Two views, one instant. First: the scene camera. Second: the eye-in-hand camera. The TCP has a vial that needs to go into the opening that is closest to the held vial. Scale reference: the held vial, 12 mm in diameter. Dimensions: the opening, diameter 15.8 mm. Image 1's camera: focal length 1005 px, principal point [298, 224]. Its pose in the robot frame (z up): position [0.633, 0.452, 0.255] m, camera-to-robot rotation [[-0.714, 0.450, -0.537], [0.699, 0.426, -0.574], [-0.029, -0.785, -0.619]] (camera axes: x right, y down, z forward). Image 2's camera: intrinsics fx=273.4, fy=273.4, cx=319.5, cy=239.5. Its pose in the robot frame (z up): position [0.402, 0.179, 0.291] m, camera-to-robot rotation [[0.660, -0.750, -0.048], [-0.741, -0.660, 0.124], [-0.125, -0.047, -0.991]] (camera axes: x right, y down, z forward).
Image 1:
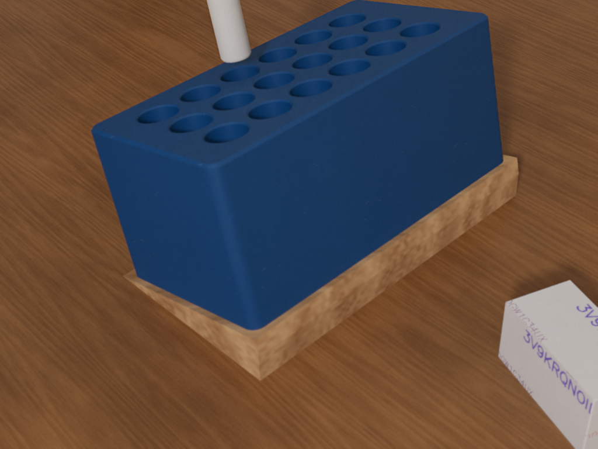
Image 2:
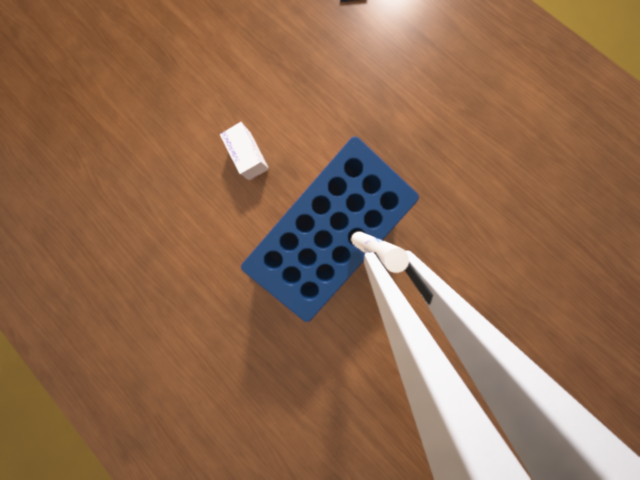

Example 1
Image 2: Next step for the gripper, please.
It's lined up and straight, so slide it straight in.
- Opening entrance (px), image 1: [239, 73]
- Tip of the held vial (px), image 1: [236, 57]
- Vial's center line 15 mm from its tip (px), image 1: [227, 20]
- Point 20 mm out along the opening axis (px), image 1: [228, 24]
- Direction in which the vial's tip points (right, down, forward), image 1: [0.19, 0.86, 0.47]
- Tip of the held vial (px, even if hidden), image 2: [358, 239]
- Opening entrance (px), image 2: [357, 237]
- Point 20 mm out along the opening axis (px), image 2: [362, 239]
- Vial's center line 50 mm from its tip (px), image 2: [373, 247]
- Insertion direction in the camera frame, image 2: [-0.05, -0.11, 0.99]
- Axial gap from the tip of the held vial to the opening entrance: 6.3 mm
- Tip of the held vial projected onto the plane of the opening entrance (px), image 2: [357, 238]
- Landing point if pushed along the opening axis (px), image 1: [239, 72]
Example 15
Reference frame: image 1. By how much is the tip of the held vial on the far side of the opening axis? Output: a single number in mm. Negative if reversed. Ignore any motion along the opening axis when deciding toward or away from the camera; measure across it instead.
1.0
